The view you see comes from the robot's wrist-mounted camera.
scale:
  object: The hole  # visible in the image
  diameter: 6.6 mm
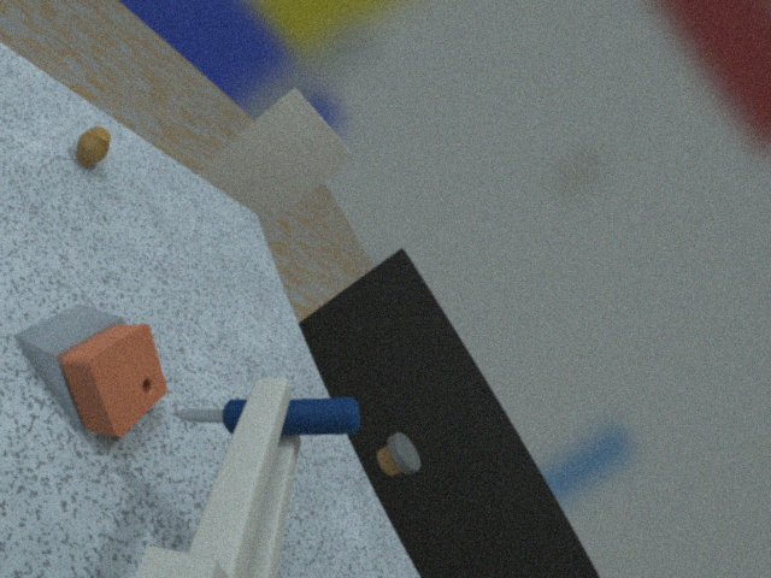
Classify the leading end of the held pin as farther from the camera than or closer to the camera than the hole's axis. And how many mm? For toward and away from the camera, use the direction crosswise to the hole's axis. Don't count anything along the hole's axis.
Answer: 18.3 mm closer
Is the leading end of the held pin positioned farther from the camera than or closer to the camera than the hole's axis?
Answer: Closer
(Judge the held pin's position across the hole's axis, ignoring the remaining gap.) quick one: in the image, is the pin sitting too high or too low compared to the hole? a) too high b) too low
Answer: b
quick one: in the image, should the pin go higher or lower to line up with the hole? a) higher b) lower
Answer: a
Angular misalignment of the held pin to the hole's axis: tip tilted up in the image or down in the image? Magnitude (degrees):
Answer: 1 degree down
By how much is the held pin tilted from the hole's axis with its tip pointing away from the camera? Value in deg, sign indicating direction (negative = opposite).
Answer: -5
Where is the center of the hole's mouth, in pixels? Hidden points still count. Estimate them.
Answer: [148, 386]
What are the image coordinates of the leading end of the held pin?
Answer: [172, 414]
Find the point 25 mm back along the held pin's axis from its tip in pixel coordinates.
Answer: [228, 416]
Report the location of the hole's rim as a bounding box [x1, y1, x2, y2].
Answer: [144, 379, 152, 393]
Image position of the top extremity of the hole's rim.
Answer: [148, 379]
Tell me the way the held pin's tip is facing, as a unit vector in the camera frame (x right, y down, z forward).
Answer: [-1.00, 0.06, -0.02]
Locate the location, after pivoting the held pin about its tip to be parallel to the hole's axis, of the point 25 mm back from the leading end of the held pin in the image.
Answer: [226, 417]
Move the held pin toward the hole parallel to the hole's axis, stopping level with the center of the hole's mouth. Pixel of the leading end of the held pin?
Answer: [122, 409]
